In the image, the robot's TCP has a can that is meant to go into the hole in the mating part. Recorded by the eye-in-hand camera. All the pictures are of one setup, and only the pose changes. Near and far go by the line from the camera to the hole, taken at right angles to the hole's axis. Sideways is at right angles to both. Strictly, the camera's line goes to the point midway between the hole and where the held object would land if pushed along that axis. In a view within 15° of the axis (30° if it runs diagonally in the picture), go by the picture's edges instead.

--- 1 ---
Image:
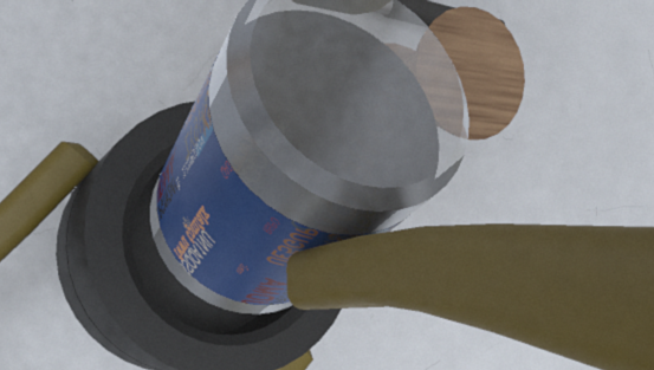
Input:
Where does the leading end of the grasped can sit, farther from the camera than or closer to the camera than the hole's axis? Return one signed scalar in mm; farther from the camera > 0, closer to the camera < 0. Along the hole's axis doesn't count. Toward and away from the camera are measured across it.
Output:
-3
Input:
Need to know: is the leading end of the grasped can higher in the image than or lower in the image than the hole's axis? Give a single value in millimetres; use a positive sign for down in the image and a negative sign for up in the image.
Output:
-1
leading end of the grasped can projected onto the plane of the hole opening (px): [215, 237]
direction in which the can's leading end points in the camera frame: [-0.46, 0.30, 0.84]

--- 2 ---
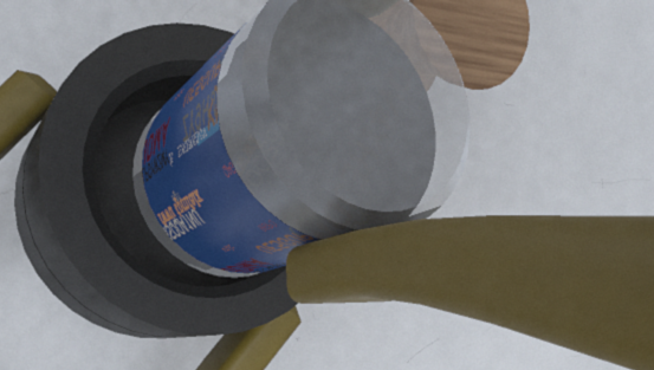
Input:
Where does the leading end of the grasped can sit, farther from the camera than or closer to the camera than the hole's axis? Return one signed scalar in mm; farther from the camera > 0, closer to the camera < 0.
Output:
1
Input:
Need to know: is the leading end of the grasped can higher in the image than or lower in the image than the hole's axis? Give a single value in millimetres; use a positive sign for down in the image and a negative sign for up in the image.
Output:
2
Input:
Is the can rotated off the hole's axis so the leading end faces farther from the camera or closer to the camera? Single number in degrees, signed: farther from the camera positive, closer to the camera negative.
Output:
-2
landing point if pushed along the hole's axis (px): [223, 186]
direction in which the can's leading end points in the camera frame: [-0.55, 0.11, 0.83]

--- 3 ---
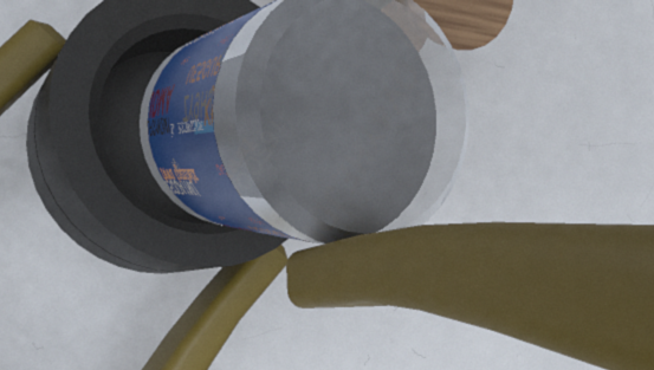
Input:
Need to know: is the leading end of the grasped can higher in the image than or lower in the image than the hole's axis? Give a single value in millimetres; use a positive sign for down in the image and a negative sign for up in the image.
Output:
3
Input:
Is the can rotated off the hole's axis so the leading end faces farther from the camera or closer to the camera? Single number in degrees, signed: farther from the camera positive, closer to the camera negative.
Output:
5
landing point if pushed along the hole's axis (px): [207, 145]
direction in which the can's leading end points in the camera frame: [-0.52, -0.13, 0.85]

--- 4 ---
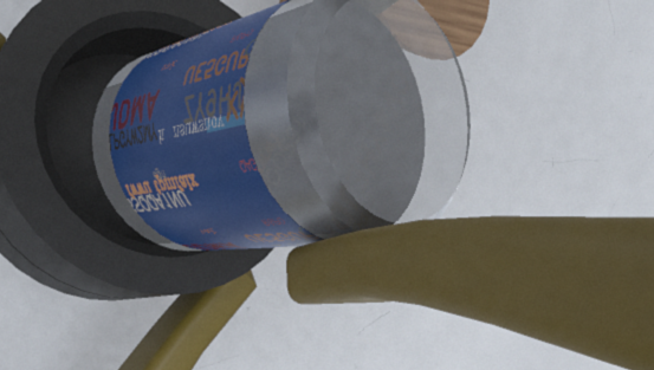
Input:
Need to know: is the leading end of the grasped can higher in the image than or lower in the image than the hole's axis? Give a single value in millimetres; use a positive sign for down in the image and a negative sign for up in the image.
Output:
3
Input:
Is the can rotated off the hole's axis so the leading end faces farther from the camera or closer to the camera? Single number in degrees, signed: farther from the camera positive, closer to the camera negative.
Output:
-8
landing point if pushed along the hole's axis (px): [174, 157]
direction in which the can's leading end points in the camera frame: [-0.74, 0.00, 0.68]

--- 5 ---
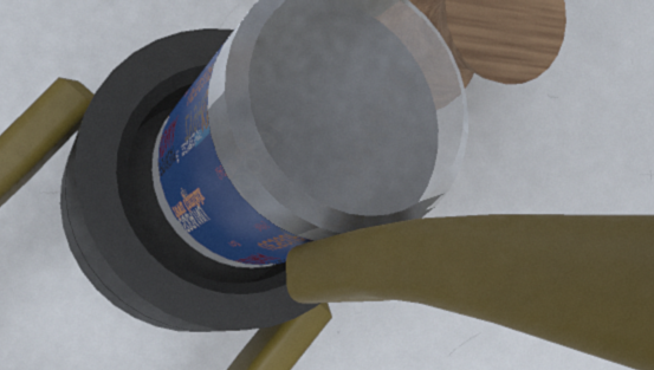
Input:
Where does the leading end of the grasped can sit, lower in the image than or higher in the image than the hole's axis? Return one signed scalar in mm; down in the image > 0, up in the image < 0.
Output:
0
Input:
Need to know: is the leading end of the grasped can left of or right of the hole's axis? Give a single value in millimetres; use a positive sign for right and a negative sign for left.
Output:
0
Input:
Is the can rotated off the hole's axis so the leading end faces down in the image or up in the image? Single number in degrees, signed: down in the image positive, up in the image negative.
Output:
0
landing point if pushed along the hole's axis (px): [241, 179]
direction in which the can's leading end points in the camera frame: [-0.46, 0.07, 0.89]

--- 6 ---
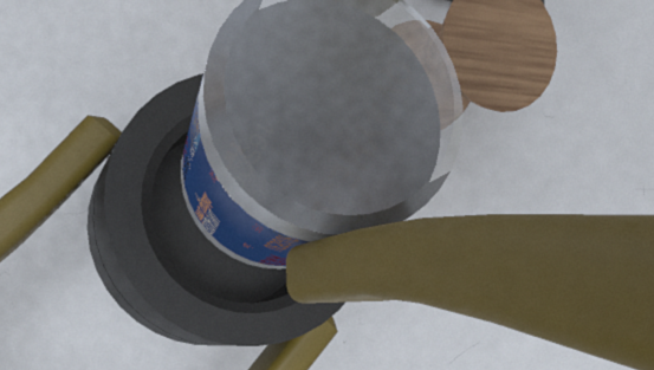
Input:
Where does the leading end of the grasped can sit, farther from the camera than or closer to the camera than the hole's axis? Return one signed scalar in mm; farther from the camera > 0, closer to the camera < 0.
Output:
1
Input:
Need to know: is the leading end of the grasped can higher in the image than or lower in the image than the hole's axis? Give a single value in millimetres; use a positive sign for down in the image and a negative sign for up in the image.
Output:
-2
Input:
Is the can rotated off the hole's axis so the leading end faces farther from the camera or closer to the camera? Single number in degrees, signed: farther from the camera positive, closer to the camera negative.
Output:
7
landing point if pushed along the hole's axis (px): [251, 193]
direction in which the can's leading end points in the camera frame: [-0.32, 0.07, 0.94]
